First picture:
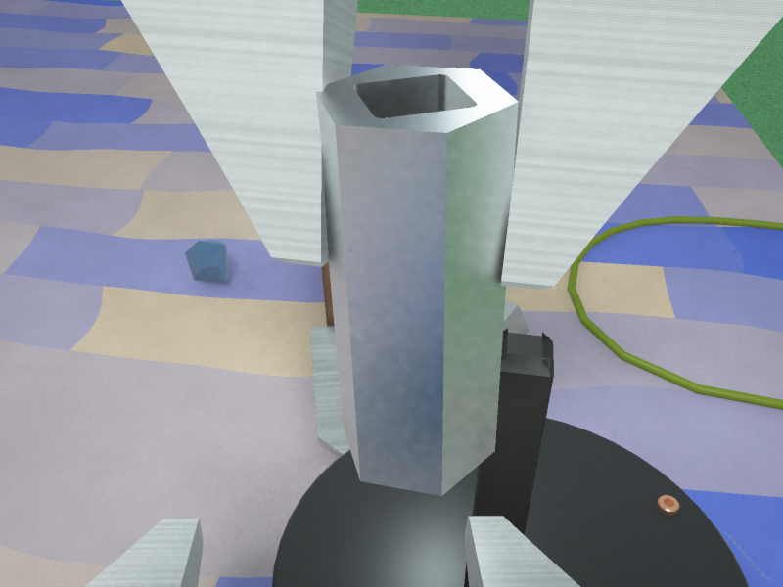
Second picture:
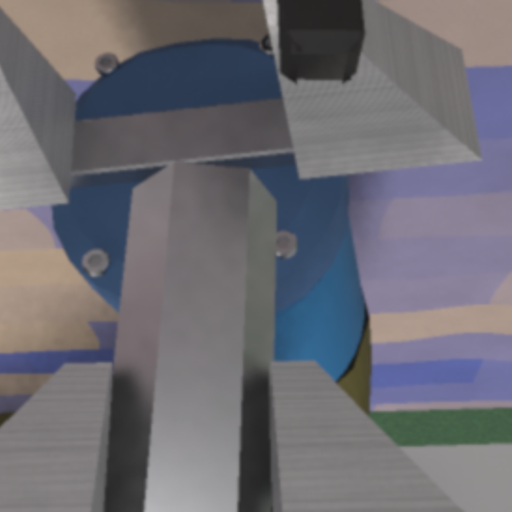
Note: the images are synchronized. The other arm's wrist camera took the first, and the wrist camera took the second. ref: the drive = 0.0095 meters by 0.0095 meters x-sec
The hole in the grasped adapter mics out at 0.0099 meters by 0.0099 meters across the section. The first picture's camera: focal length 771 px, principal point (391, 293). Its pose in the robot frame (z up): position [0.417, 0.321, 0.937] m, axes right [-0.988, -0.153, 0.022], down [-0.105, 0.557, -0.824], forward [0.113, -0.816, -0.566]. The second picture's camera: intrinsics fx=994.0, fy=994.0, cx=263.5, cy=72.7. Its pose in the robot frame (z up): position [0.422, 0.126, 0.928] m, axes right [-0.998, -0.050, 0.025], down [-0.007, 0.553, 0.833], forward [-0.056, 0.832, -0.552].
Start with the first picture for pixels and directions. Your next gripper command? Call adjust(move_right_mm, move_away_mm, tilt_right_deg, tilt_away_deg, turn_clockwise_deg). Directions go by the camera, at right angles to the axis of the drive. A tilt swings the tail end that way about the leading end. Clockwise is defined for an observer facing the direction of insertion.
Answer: adjust(13.5, 26.8, 3, 0, 24)
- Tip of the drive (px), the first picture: (524, 344)
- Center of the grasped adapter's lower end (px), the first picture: (417, 439)
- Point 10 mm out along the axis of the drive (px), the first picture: (532, 292)
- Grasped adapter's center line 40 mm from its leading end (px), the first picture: (413, 149)
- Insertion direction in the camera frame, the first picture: [-0.02, 0.82, 0.57]
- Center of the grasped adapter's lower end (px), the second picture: (205, 193)
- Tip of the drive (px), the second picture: (322, 67)
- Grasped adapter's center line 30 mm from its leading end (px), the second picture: (191, 414)
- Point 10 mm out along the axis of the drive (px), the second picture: (327, 140)
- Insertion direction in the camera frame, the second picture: [-0.03, -0.83, 0.55]
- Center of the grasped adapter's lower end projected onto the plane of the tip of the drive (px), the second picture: (205, 172)
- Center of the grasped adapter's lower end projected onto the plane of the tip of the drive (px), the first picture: (416, 457)

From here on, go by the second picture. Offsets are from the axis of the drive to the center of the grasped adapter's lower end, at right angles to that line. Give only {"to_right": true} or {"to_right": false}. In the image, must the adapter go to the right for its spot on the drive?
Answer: {"to_right": true}

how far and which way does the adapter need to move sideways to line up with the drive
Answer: 15.4 mm right
